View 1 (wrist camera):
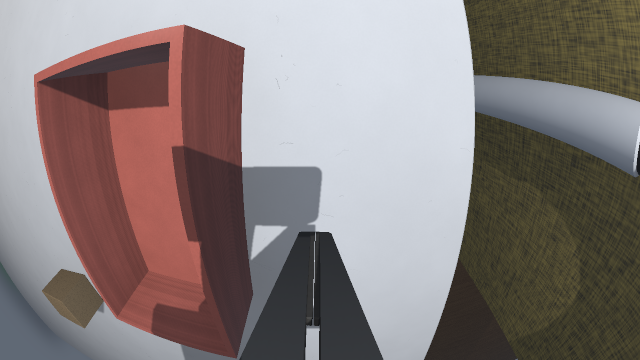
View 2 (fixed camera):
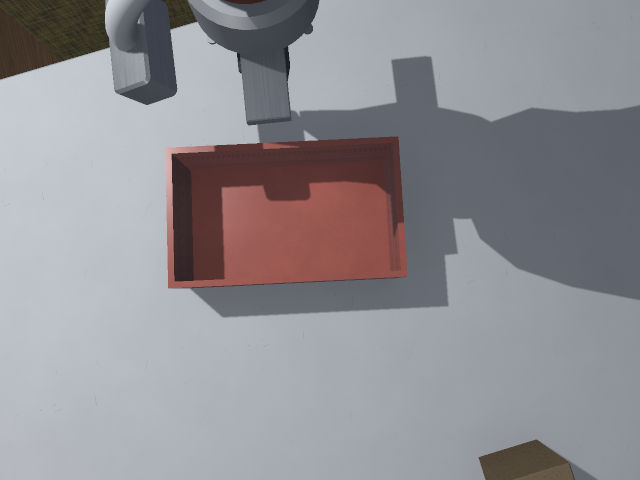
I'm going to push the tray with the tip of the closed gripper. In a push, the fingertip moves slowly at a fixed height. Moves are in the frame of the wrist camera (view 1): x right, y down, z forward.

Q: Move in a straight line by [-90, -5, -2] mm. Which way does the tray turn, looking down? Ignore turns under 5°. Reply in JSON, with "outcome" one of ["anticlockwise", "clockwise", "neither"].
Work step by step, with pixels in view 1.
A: The push goes from [315, 235] to [135, 215].
In view 1, it goes mostly left.
The center of mass is at [153, 208]. Projected to the push's height, it's at [145, 216].
The push's line passes through the center of mass.
Pushing left, through the center of mass, slides it with almost no turn.
Answer: {"outcome": "neither"}

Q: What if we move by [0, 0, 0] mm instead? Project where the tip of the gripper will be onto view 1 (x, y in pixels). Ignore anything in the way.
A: [315, 235]
